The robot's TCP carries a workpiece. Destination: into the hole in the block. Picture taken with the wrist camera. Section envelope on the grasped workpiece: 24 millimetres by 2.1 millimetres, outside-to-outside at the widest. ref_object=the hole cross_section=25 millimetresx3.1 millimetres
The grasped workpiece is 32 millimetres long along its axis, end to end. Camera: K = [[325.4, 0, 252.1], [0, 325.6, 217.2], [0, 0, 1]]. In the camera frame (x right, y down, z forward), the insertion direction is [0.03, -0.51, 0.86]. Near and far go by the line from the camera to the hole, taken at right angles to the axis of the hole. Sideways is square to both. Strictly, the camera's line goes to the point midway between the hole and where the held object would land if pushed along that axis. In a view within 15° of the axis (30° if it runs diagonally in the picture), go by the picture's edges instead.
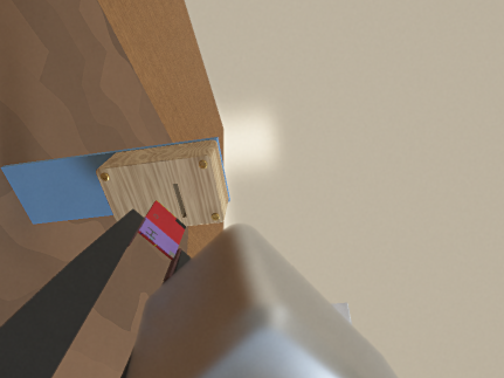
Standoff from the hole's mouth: 18 mm

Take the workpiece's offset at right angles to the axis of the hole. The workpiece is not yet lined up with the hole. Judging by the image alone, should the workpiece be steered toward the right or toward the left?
Toward the right

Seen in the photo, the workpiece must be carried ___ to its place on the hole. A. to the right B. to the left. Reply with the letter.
A
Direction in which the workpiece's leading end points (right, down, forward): [0.03, -0.51, 0.86]
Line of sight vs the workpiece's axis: 34°
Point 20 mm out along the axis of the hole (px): x=172, y=216
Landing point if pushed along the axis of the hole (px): x=177, y=200

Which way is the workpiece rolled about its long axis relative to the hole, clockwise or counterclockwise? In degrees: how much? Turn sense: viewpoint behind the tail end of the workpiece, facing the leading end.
Counterclockwise, 33°
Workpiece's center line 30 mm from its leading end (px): x=156, y=242
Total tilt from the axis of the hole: 0°
